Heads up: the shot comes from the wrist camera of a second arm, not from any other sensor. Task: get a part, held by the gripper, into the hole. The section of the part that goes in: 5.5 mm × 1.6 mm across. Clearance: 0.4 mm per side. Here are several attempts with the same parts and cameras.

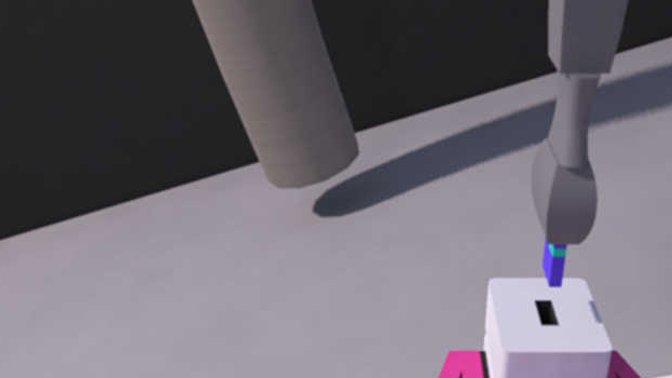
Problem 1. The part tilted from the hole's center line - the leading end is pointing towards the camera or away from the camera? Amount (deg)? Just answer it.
0°

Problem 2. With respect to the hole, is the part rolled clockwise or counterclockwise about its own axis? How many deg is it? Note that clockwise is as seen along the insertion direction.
0°

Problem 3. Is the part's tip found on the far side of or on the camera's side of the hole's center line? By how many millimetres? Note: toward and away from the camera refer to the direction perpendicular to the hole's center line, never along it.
camera's side, 0.2 mm

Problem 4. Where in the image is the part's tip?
(551, 276)

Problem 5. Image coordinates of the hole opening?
(546, 312)

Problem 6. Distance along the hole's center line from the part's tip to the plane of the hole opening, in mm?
5.8 mm

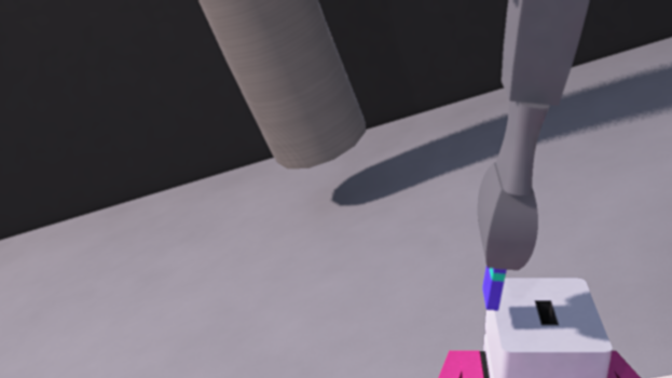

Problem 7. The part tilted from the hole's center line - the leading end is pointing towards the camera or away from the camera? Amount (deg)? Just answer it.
towards, 1°

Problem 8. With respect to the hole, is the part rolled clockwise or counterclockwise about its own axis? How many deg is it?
0°

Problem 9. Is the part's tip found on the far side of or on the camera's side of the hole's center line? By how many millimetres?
camera's side, 3.0 mm

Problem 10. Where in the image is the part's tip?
(490, 299)

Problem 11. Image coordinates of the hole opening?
(546, 312)

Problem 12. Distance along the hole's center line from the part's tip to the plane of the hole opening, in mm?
3.0 mm

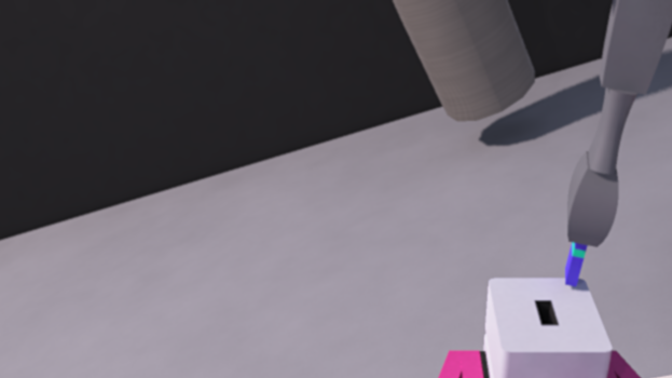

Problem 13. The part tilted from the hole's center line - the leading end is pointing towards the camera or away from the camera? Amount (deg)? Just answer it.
towards, 6°

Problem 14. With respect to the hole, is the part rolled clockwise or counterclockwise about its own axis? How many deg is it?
clockwise, 12°

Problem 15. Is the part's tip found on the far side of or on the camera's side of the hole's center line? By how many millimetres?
far side, 9.1 mm

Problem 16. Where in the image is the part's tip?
(570, 278)

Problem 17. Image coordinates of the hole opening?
(546, 312)

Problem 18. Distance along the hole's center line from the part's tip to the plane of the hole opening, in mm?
0.5 mm

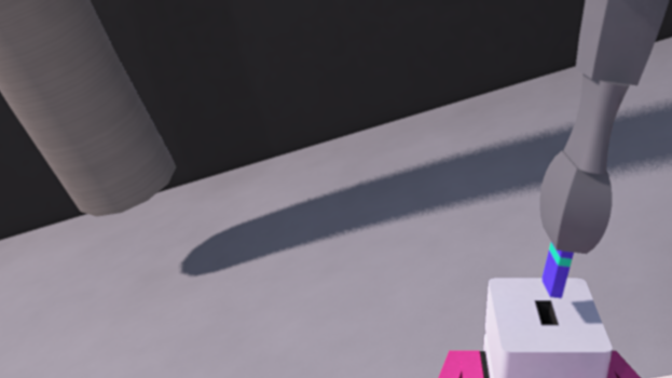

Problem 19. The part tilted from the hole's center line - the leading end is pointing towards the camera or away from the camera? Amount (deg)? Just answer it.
towards, 9°

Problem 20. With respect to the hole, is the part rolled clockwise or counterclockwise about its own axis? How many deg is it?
counterclockwise, 1°

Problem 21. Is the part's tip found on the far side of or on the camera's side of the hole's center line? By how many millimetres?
camera's side, 0.2 mm

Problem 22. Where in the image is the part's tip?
(551, 289)

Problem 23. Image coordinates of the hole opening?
(546, 312)

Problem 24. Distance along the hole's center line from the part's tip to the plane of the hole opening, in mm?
3.8 mm

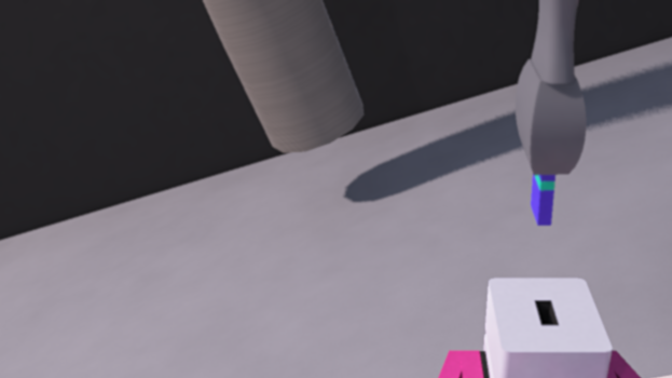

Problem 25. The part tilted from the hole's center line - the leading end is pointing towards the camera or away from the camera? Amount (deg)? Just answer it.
0°

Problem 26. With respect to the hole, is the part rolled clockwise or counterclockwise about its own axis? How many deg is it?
0°

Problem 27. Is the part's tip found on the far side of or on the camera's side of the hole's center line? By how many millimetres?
camera's side, 4.5 mm

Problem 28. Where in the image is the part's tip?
(540, 215)

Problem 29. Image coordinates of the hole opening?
(546, 312)

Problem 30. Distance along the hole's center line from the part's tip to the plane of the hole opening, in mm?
16.6 mm

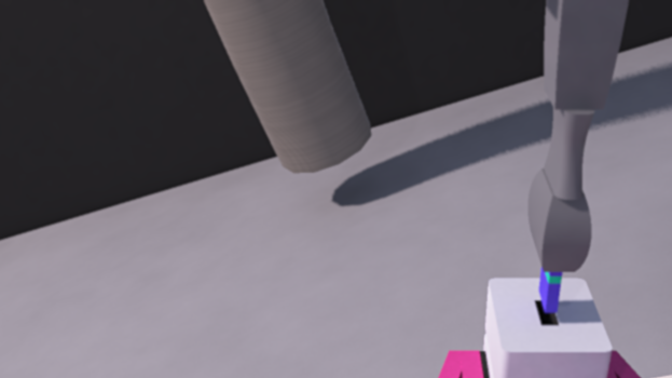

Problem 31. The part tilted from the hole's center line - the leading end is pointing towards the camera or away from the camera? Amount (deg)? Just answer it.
0°

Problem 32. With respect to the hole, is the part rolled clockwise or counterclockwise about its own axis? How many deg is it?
0°

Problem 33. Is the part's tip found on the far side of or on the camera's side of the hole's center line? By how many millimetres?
0.0 mm

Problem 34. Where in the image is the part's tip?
(547, 302)

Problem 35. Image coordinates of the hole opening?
(546, 312)

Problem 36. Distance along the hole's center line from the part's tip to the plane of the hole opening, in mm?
1.7 mm

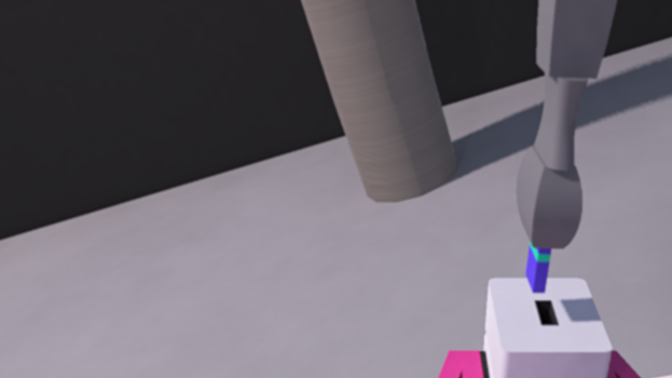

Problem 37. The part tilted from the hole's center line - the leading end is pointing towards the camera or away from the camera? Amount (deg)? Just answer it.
towards, 5°

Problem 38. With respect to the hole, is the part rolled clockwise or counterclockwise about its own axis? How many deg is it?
counterclockwise, 1°

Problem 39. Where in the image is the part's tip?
(534, 284)

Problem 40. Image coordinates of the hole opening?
(546, 312)

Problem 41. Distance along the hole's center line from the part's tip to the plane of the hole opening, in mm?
4.4 mm

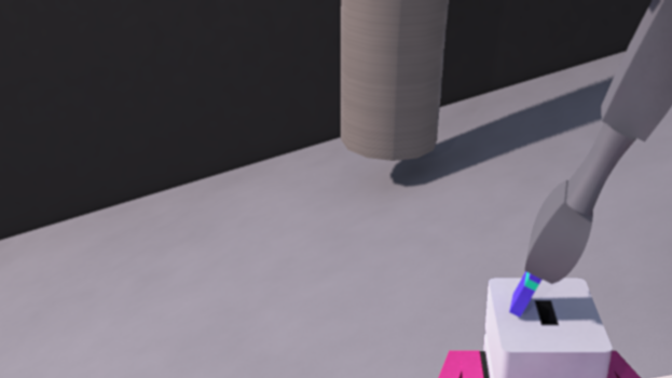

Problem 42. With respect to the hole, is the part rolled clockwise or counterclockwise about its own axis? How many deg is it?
clockwise, 14°

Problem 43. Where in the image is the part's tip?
(515, 305)

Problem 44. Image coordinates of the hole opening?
(546, 312)

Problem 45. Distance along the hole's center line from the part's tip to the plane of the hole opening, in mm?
0.6 mm
